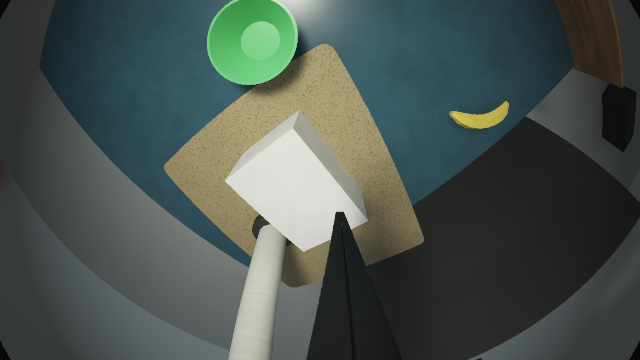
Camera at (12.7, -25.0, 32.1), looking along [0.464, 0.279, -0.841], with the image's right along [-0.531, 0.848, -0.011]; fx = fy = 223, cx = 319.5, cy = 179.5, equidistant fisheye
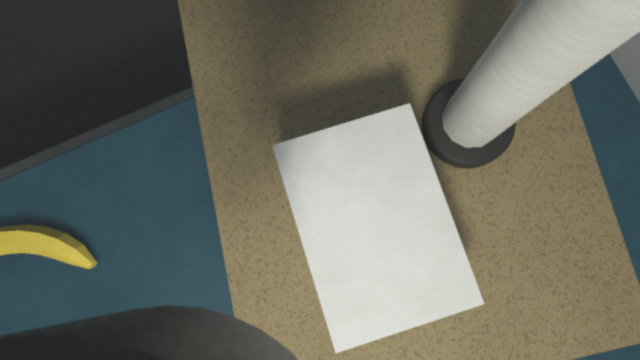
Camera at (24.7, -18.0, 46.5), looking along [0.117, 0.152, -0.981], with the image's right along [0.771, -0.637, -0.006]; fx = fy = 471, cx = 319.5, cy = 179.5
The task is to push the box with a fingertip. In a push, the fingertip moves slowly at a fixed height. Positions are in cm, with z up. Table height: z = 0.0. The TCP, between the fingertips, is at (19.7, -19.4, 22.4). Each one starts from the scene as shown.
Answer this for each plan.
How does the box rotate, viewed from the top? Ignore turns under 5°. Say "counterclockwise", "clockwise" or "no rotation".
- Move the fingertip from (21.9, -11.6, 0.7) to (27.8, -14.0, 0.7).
clockwise
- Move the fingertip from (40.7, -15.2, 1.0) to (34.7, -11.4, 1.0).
counterclockwise
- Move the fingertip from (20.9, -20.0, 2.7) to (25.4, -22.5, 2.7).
counterclockwise
